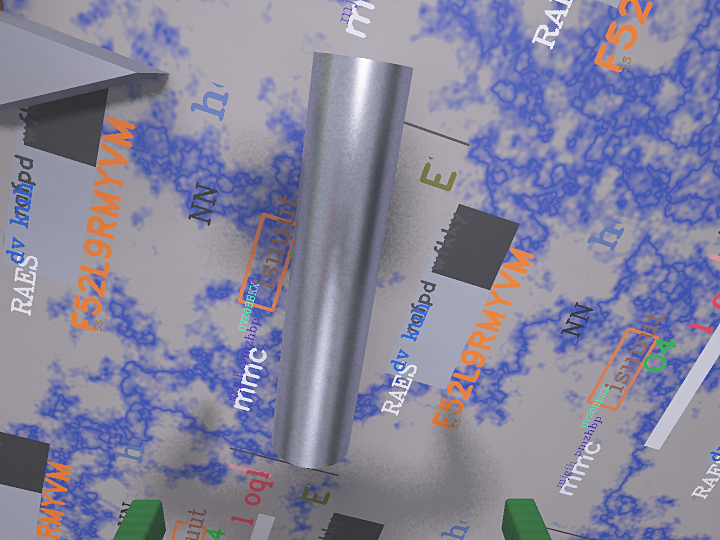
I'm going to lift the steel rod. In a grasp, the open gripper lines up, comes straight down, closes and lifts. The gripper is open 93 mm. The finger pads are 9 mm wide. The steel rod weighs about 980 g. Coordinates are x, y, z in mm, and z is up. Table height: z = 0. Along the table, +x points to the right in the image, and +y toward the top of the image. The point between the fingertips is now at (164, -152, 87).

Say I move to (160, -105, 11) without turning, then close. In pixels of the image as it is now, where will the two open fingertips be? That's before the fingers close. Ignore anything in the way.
(203, 261) and (447, 263)

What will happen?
It's held firmly, and lifts cleanly.

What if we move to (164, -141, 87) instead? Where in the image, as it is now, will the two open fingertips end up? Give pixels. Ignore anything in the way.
(159, 482) and (506, 481)

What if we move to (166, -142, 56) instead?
(198, 414) and (485, 414)

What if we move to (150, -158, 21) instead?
(184, 395) and (419, 395)
